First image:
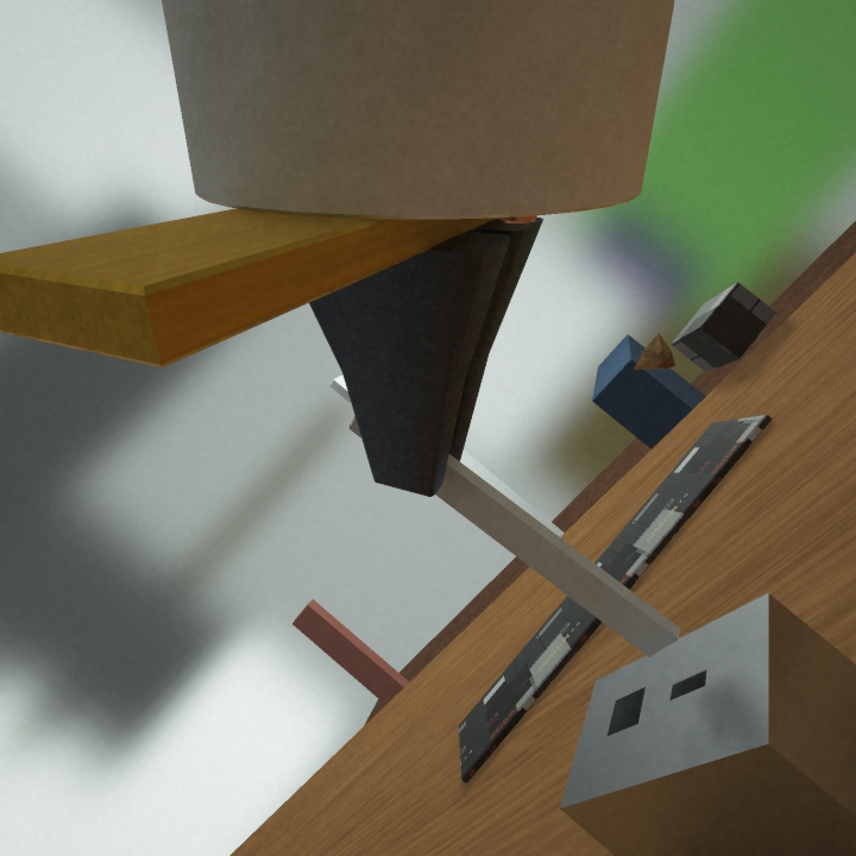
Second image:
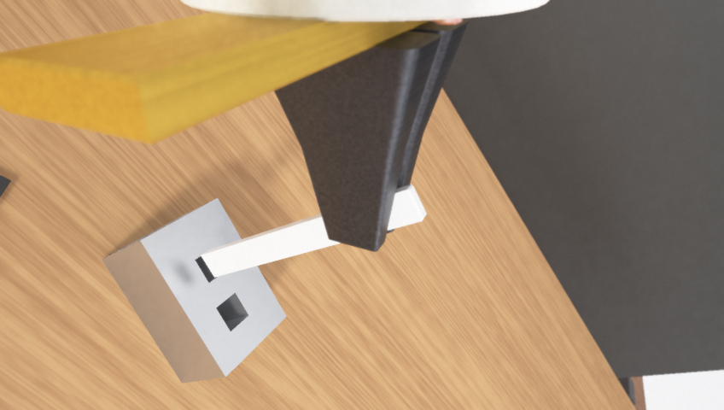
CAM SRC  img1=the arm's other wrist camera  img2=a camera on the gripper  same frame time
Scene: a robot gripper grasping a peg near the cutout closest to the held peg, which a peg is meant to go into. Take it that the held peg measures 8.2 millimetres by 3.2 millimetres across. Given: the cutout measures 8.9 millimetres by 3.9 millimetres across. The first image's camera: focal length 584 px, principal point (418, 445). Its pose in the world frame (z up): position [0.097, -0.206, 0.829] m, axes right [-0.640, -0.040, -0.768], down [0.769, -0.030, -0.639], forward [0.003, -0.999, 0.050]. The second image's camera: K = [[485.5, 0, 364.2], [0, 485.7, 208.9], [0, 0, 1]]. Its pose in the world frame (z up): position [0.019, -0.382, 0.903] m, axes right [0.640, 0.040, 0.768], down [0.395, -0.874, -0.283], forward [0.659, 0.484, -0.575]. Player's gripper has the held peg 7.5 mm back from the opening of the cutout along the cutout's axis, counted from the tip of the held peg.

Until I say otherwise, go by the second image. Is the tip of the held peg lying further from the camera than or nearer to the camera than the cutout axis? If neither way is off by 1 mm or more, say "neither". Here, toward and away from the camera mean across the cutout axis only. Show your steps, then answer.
The second image: leading end at (210, 263), cutout at (206, 268)
The first image: leading end at (665, 643), cutout at (687, 684)
Let g be the gap along the axis, d the offset away from the second image's camera, and s the offset downward in the second image
s ≈ -1.0 mm
In the second image it looks 1.5 mm out along the axis: 0.58 g + 0.81 d = 1.5
In the first image it looks 7.2 mm out along the axis: 0.88 g - 0.28 d + 0.39 s = 7.2
Solving: g = 7.5 mm, d = -3.5 mm
So: nearer
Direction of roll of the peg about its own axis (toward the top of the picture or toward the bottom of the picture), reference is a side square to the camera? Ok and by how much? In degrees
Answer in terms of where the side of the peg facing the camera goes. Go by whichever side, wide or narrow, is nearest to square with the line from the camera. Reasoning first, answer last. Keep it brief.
Across its leading end, its midline runs from (204, 254) to (216, 273)
Square to the camera, that would run from (207, 252) to (213, 275)
So it's rolled about 19° toward the bottom of the picture
So: 19 deg down
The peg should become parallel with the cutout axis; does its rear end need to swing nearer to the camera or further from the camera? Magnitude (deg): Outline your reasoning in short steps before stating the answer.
If it were straight, the peg would be seen about 36° from end-on
It's seen about 38° from end-on
Its rear end leans 38 - 36 = 2° further from the camera, so its leading end points nearer to the camera
So: 2 deg nearer
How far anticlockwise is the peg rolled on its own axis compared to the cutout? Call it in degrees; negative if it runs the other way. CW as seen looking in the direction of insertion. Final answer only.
3
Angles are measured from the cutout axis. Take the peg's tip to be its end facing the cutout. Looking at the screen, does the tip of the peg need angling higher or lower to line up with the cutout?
Lower
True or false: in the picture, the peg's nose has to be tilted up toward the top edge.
False
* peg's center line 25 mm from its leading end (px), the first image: (562, 565)
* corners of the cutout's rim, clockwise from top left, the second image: (195, 259), (203, 254), (217, 276), (209, 282)
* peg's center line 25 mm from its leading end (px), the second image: (263, 247)
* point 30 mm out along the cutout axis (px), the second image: (265, 246)
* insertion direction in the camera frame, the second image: [-0.77, 0.28, 0.57]
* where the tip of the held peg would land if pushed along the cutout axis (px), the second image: (196, 268)
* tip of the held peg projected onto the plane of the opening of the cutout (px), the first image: (695, 668)
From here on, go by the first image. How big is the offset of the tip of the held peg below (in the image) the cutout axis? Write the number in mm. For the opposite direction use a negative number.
-3.5
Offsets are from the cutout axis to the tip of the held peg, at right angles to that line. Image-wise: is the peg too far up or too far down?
Too far up
